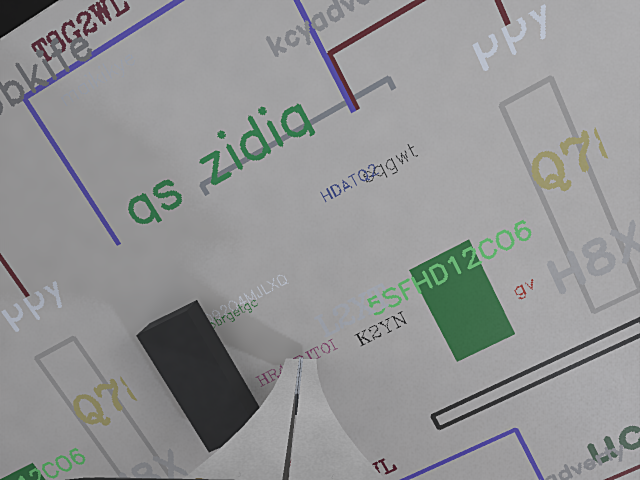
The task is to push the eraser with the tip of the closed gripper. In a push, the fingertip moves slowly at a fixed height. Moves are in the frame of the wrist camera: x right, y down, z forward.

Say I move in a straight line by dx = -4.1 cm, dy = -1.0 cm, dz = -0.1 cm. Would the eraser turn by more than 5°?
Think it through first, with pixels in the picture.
The push goes from (301, 367) to (203, 344).
In the picture, it goes mostly left.
The center of mass is at (202, 376).
The push's line passes above the center of mass.
Pushing left, above the center of mass, turns it counterclockwise.
Answer: Yes
